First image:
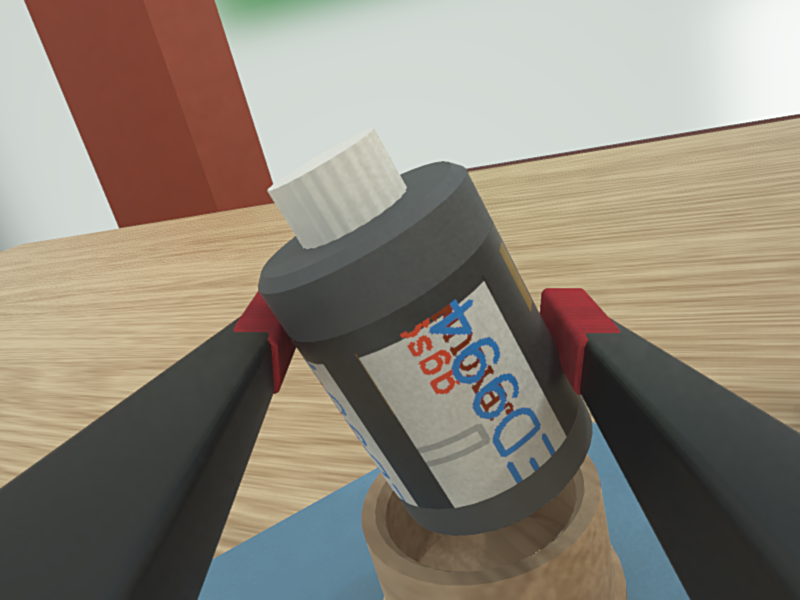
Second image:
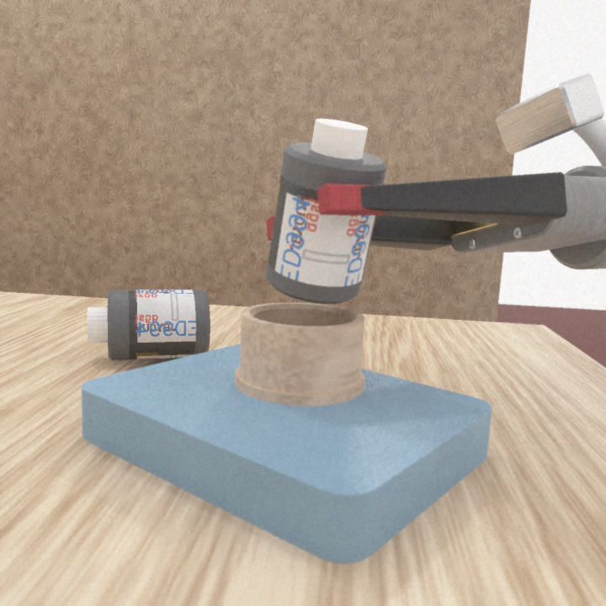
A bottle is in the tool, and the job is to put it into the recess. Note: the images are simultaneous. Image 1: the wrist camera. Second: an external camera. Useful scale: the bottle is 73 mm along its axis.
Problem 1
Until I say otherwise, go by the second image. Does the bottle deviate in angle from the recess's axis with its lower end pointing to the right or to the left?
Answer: left
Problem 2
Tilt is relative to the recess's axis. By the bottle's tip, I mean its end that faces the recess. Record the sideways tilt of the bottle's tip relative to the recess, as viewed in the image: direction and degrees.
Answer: Left, 7°
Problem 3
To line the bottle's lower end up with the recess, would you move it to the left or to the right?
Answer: left
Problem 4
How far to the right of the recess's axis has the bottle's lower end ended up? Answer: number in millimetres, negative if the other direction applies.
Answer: 4
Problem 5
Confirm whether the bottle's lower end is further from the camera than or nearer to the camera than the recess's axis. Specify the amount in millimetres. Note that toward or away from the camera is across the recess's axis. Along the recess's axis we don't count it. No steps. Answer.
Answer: 8 mm further
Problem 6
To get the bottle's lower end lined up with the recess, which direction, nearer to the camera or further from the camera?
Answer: nearer
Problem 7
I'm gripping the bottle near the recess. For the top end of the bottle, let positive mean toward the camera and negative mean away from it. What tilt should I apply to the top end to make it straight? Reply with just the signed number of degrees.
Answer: -13
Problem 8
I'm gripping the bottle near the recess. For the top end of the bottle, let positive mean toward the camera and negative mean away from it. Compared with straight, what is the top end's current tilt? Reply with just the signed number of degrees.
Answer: 13
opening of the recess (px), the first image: (476, 490)
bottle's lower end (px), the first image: (497, 459)
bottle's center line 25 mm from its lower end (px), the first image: (444, 369)
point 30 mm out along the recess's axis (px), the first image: (448, 379)
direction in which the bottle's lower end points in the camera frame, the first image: [0.48, 0.81, 0.32]
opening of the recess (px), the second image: (303, 314)
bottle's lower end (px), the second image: (312, 285)
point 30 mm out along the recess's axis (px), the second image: (306, 248)
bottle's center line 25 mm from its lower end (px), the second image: (321, 234)
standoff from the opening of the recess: 12 mm
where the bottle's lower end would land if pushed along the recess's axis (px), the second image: (311, 310)
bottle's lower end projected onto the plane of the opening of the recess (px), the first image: (507, 503)
